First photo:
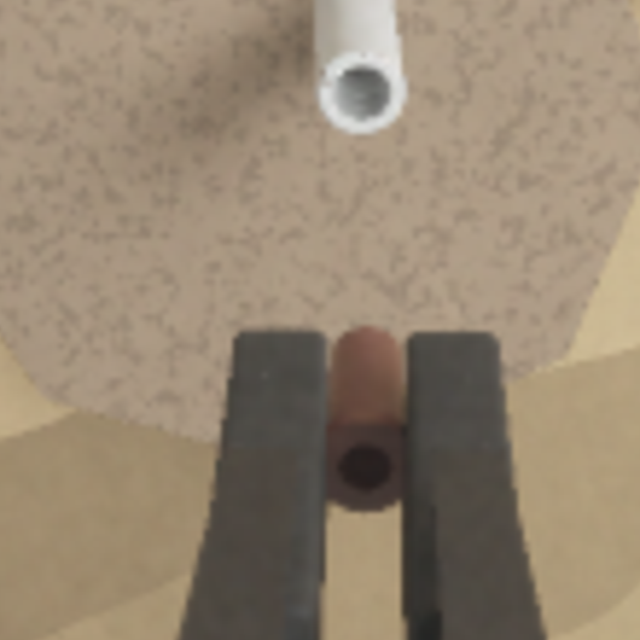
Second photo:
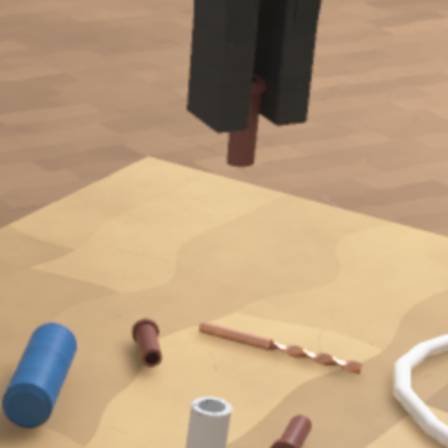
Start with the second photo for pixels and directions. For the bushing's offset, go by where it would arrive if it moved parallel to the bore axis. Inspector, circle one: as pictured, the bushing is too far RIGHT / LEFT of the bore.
Left
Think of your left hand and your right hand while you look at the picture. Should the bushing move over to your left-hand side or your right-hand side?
It should move over to the right-hand side.
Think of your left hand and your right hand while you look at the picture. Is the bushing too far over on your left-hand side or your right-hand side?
It's too far over on the left-hand side.
